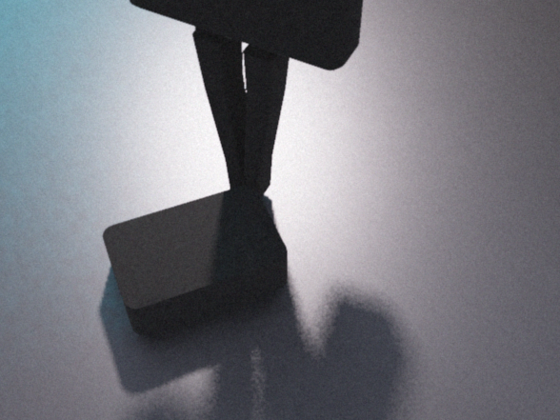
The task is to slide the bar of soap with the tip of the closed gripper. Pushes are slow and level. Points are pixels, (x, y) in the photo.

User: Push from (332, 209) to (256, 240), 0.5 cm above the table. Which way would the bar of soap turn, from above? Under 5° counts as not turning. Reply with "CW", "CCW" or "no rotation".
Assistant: no rotation
